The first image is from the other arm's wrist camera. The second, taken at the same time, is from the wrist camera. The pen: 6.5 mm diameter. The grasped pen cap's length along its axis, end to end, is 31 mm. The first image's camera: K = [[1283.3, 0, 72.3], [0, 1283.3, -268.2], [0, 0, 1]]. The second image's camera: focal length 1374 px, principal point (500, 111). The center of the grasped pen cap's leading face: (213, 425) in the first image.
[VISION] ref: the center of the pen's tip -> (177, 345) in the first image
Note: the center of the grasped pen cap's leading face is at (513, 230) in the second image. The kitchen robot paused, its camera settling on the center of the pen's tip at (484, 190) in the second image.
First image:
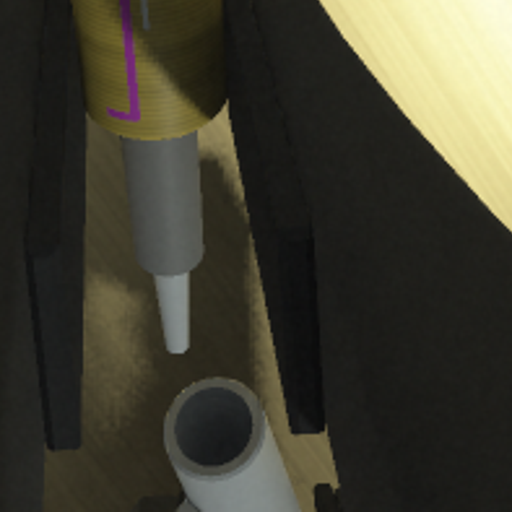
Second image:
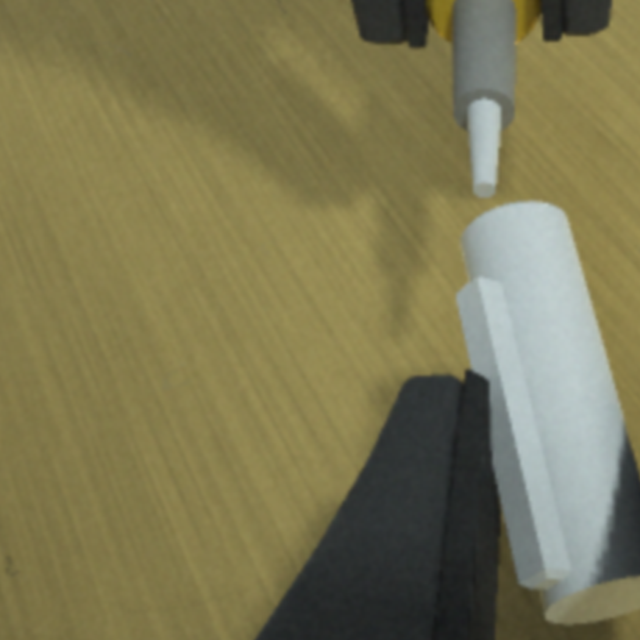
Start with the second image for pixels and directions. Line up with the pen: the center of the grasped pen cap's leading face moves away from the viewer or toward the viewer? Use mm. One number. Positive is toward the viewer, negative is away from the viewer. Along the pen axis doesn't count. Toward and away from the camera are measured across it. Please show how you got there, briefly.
The second image: leading end at (513, 230), pen at (484, 190)
The first image: leading end at (213, 425), pen at (177, 345)
Let g be the gap along the axis, d the offset away from the second image's camera, and s the offset to the right in the second image
s ≈ 2.4 mm
In the second image it looks 3.4 mm out along the axis: 0.72 g + 0.7 d - 0.01 s = 3.4
In the first image it looks 6.6 mm out along the axis: 0.71 g - 0.71 d - 0.03 s = 6.6
Solving: g = 7.0 mm, d = -2.4 mm
Final answer: -2.4
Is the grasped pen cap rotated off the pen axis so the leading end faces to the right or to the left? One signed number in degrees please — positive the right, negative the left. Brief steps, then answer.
Leading end at (513, 230)
30 mm back along its center line: (604, 584)
If it were straight, that would be at (521, 558)
The difference has a component of 85.5 px to the right
At about 14.4 px/mm, that's 85.5 / 14.4 = 5.9 mm
Its back end leans asin(5.9 / 30) = 11° that way, so its leading end points to the left
Final answer: -11
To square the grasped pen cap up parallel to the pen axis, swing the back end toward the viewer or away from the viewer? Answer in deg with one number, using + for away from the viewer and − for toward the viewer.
-12
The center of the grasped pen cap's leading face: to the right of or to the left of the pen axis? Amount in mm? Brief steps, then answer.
Leading end at (513, 230), pen at (484, 190)
Gap along the axis ≈ 7.0 mm
Pushed straight on, it lands at (511, 170)
Its miss has a component of 27.7 px to the right
Scale that way ≈ 11.35 px/mm
Offset = 27.7 / 11.35 = 2.4 mm
Final answer: 2.4 mm right
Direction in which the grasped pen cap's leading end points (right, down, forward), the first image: [-0.28, -0.82, -0.50]
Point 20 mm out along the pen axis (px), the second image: (485, 374)
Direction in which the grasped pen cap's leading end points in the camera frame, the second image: [-0.21, -0.79, 0.57]
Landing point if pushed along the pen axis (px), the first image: (208, 363)
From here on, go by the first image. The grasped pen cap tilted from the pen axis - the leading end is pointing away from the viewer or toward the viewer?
Toward
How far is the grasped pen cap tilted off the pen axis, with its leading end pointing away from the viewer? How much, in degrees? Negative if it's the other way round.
-12
